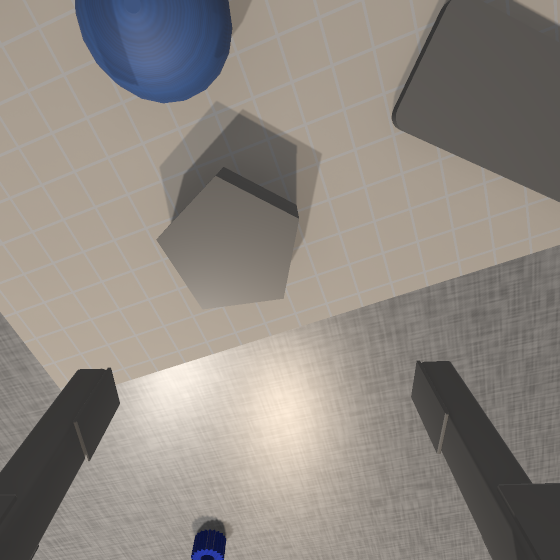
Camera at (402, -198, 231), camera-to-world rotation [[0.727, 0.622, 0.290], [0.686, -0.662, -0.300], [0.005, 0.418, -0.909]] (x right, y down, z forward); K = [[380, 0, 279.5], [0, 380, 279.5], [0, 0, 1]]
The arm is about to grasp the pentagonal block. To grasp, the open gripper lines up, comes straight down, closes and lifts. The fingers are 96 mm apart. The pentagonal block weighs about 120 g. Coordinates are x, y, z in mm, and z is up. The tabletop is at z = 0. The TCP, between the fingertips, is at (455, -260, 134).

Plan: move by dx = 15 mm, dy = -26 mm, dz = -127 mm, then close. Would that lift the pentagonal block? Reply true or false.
false

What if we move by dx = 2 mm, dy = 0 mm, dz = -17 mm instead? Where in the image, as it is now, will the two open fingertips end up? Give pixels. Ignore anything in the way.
(139, 358) and (402, 352)

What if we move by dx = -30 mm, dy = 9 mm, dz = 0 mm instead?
(44, 312) and (372, 304)

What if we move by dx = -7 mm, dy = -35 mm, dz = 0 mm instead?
(42, 432) and (320, 426)

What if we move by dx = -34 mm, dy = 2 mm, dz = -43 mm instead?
(88, 264) and (328, 259)

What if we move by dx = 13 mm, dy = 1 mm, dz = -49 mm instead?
(184, 327) and (398, 322)

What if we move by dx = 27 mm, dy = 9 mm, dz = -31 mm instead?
(214, 357) and (448, 352)

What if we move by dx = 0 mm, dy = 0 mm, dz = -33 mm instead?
(147, 331) and (387, 325)

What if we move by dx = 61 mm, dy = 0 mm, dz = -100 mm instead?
(264, 329) and (422, 326)
